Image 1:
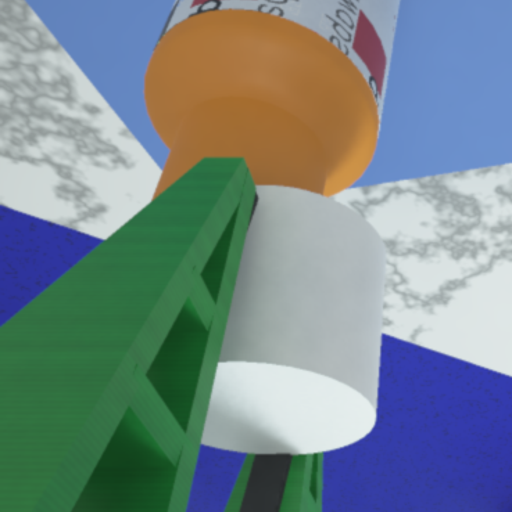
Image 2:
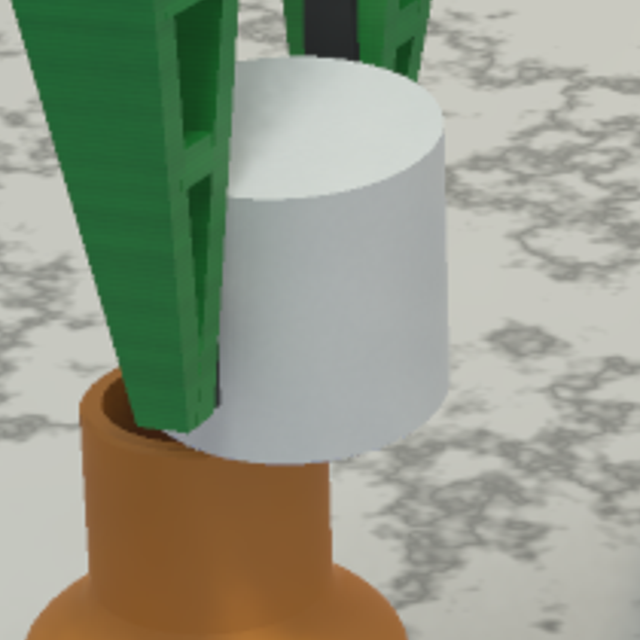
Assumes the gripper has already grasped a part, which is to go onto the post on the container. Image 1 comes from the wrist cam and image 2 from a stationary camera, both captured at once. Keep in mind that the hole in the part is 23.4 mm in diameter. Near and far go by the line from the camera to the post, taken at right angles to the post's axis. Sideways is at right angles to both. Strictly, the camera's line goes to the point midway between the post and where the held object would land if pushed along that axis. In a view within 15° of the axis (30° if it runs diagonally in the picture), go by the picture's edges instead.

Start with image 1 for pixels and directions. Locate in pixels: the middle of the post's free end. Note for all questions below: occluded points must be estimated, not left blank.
[230, 239]
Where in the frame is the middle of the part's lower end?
[287, 248]
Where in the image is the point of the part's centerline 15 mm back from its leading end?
[273, 340]
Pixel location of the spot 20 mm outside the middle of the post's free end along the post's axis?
[197, 355]
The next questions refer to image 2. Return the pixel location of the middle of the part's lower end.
[294, 384]
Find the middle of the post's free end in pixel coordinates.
[202, 398]
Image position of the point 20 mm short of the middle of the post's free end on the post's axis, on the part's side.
[193, 191]
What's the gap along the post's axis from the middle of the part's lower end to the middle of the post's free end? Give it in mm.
2.5 mm
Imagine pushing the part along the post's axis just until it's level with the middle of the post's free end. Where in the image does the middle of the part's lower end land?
[295, 409]
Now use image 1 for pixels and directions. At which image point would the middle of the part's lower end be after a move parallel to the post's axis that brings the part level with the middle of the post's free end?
[290, 235]
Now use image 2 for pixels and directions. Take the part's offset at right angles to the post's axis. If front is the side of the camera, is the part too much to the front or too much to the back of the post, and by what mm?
Too much to the front, 3.1 mm.
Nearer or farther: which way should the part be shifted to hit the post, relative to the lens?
Farther
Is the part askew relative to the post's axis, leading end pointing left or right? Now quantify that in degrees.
0.6° right
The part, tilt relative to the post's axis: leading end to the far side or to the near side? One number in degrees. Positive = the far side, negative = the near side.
5.3
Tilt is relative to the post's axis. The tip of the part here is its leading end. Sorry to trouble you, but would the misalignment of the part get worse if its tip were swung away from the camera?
Yes
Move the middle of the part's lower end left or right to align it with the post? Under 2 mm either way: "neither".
left
